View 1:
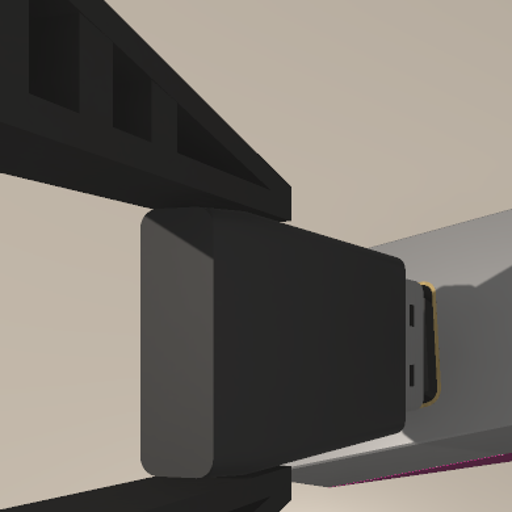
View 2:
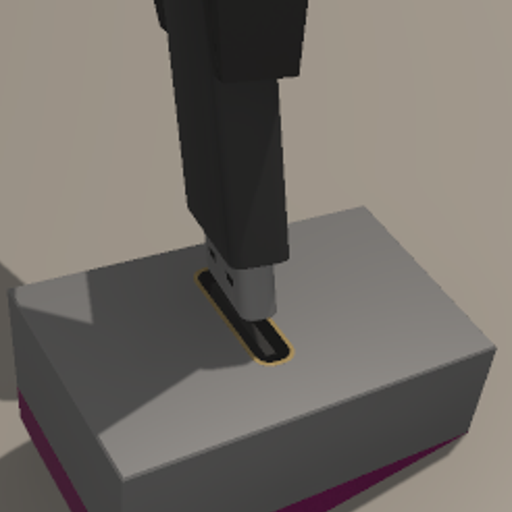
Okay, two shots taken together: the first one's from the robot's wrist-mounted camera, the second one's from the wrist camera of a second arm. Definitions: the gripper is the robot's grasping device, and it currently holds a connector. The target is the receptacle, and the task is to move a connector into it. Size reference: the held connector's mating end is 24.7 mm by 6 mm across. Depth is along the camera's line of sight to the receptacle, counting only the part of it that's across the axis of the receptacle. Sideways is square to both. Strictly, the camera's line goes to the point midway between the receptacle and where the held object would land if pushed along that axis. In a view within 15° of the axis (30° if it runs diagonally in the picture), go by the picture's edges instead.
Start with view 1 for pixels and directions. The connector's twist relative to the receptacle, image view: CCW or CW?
CW

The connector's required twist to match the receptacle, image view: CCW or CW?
CCW

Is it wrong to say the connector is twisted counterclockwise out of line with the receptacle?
Yes

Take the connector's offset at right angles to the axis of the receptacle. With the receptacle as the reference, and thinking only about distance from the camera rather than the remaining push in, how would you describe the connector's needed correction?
Further from the camera

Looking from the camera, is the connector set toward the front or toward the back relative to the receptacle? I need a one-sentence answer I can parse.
It is set toward the front.

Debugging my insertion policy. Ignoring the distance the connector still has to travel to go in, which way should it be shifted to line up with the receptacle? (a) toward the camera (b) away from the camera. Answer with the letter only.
b

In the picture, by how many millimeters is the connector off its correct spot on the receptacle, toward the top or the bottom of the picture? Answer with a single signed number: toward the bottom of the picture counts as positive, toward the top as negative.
+1.6 mm

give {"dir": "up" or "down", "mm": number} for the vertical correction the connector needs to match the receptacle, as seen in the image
{"dir": "up", "mm": 1.6}

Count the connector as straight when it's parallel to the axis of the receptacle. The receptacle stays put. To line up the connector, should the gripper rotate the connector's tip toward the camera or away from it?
Rotate the tip 12.1° toward the camera.

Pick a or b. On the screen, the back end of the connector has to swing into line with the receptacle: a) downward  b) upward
b

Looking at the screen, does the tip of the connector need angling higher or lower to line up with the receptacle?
Lower

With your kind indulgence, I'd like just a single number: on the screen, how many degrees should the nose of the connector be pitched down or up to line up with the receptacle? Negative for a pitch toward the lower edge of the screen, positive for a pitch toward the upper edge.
-13.4°
